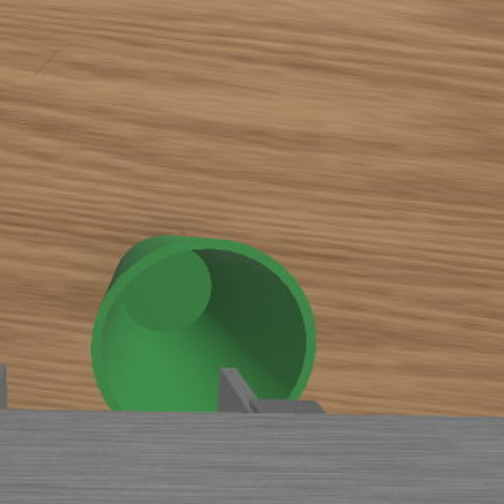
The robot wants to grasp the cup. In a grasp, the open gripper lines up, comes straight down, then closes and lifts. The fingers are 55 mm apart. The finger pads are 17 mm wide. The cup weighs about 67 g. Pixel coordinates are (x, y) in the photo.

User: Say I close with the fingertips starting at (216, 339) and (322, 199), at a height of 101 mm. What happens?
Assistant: The fingers miss it, and close on air.
